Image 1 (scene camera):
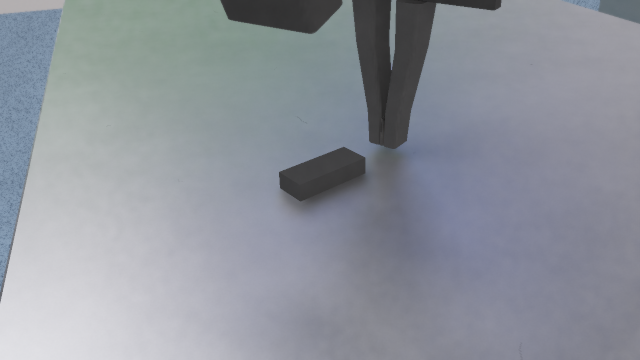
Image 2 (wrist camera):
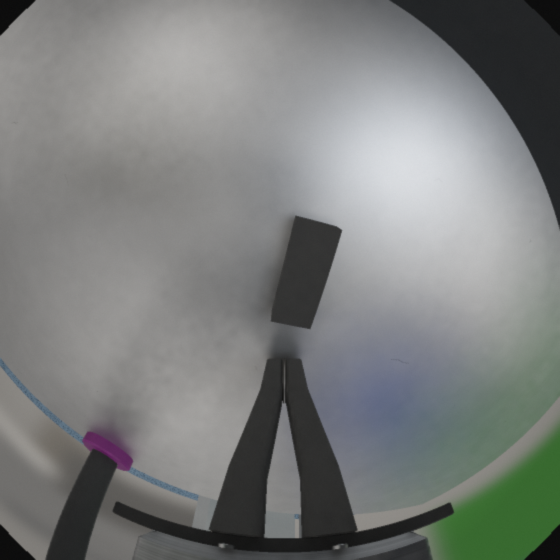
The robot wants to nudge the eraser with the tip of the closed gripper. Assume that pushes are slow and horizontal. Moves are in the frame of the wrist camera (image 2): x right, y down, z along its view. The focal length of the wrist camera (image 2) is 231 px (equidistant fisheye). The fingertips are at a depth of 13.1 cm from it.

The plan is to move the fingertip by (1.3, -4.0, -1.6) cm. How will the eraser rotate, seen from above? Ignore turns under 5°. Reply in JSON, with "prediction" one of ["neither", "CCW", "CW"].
{"prediction": "CCW"}

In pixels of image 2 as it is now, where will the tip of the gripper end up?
(311, 305)

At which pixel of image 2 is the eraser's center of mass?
(303, 274)
